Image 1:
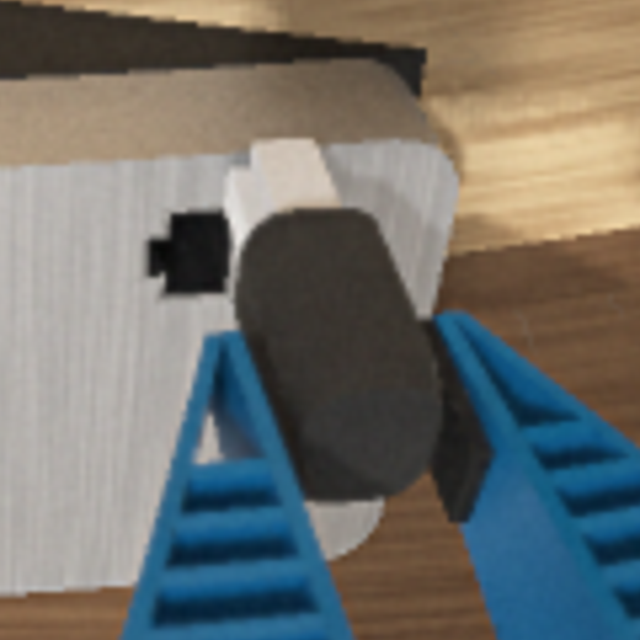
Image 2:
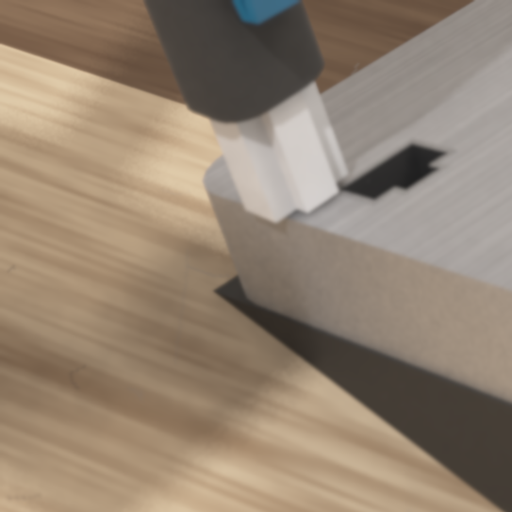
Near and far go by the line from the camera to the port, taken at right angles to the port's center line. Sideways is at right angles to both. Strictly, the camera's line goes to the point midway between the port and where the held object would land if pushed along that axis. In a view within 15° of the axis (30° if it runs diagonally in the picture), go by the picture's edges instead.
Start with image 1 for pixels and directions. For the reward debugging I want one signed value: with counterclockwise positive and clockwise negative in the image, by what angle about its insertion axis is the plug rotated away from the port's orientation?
-2°
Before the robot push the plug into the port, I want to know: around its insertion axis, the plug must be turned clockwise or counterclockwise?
Counterclockwise
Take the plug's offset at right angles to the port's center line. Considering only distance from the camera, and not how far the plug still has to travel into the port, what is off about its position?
It is too close to the camera
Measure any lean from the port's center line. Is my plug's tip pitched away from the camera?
Yes.
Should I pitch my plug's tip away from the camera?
No.
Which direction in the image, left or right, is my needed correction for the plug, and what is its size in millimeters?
Left, 10.4 mm
